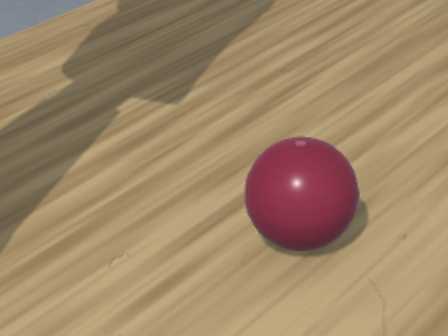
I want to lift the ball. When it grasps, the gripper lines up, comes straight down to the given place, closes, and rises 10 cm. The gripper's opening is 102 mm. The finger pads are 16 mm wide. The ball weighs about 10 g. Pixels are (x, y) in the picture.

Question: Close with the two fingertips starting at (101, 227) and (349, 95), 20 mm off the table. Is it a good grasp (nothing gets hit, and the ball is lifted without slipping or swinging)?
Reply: No
